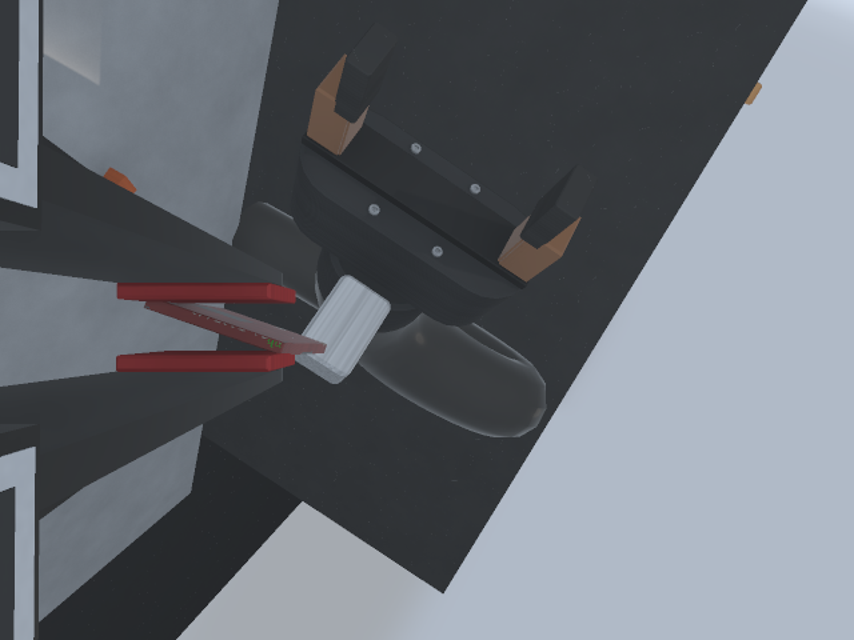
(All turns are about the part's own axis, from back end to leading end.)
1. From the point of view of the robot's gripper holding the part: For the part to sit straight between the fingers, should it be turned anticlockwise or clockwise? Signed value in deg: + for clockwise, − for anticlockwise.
-19
